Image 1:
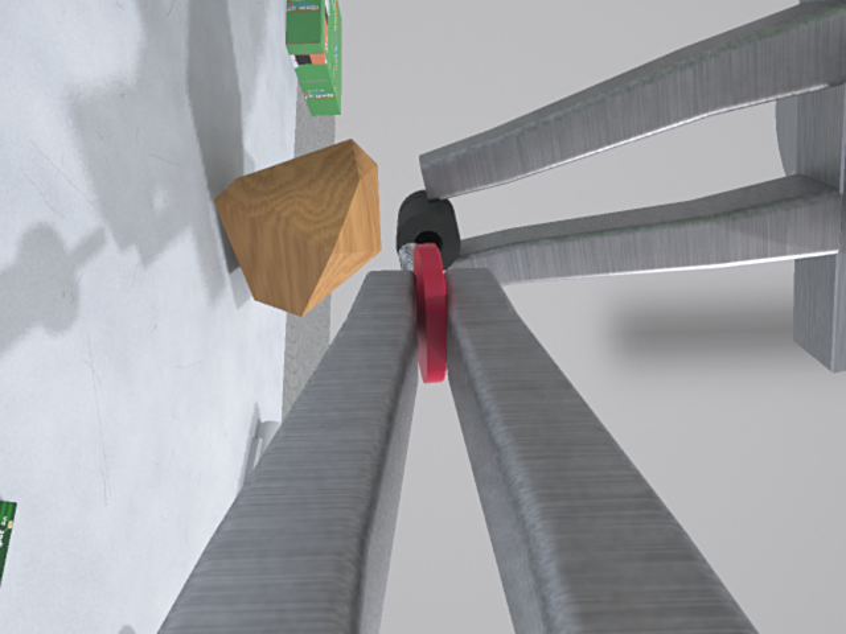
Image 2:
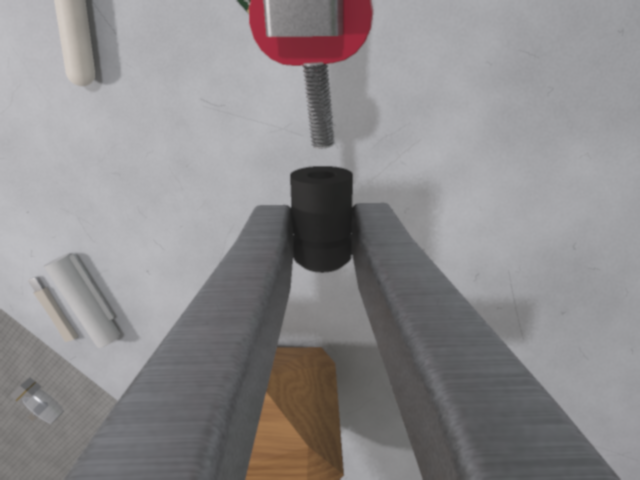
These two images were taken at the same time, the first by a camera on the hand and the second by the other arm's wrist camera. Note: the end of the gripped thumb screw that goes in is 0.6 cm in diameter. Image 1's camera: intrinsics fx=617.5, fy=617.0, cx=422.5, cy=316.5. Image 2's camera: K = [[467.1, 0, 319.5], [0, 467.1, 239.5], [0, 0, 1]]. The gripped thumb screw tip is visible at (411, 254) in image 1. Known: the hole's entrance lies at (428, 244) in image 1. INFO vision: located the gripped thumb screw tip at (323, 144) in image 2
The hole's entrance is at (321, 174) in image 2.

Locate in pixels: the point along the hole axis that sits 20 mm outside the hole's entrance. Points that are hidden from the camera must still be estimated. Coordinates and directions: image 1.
(430, 275)

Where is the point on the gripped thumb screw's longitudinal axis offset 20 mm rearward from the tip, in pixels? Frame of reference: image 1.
(423, 294)

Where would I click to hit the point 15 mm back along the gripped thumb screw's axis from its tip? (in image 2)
(316, 82)

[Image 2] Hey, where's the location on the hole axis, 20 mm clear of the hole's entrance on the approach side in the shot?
(320, 88)

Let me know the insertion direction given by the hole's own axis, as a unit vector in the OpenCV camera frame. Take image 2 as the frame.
[0.01, 0.91, 0.42]

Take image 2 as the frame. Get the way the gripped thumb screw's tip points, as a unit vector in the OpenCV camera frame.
[0.10, 0.85, 0.51]

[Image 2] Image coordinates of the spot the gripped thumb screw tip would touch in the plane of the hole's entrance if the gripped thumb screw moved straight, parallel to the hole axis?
(323, 169)

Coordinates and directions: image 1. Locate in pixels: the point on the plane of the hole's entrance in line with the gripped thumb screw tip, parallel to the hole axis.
(411, 245)

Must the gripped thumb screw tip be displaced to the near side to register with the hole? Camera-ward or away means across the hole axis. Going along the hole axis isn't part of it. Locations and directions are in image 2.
yes

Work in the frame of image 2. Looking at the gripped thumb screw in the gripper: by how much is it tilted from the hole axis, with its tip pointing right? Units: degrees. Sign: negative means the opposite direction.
5

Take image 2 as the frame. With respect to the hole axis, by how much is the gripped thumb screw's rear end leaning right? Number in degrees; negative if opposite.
-5

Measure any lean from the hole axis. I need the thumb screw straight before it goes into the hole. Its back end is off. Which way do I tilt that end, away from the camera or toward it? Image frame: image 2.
Away from the camera.

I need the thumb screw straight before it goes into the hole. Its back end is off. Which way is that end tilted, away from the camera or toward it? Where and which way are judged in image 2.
Toward the camera.
